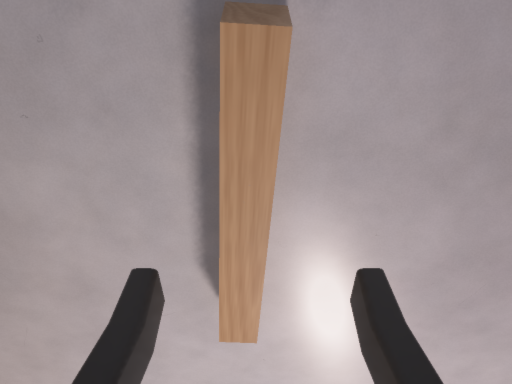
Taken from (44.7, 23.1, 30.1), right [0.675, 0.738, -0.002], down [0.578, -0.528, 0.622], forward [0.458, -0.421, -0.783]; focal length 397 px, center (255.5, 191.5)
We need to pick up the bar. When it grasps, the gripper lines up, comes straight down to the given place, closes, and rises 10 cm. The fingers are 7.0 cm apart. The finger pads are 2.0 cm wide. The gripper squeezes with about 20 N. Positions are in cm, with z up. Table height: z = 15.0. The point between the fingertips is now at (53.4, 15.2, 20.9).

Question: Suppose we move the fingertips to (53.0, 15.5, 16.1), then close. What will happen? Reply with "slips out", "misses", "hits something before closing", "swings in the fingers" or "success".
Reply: success

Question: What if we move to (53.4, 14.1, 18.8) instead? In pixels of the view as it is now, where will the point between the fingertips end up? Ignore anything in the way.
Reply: (239, 256)

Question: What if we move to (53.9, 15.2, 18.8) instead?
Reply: (266, 251)

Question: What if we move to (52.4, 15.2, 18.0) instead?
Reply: (240, 218)

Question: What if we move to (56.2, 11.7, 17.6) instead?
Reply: (243, 288)

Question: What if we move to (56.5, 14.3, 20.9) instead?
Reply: (293, 330)

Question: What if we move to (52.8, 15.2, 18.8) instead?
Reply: (246, 236)

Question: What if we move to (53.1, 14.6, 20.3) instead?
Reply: (241, 276)

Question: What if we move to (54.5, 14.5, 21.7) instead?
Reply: (264, 324)
